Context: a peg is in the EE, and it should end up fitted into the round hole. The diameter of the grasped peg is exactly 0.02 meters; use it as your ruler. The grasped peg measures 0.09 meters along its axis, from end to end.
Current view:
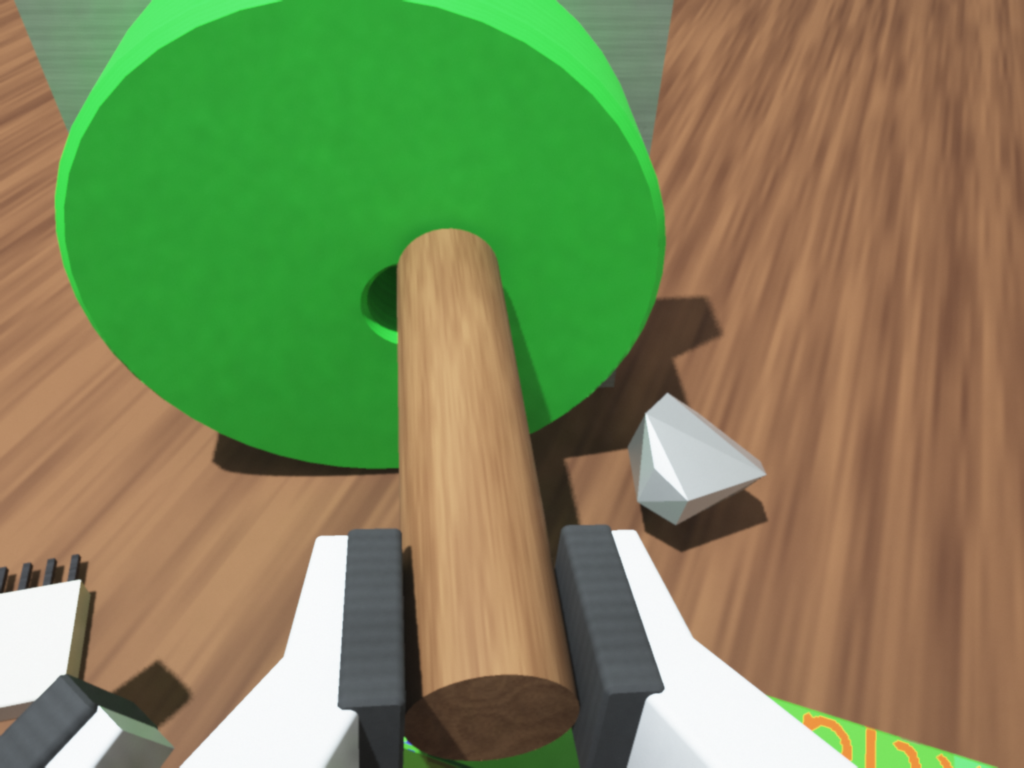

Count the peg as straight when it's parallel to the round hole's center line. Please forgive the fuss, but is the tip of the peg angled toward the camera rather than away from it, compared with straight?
No
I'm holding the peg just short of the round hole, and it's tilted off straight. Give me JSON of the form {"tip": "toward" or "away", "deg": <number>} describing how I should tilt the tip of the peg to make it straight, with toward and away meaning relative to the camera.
{"tip": "toward", "deg": 4}
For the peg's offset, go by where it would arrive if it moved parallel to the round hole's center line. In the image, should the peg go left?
Yes
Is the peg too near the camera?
Yes
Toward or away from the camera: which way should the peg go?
Away from the camera
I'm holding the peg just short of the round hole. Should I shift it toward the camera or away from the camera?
I should shift it away from the camera.
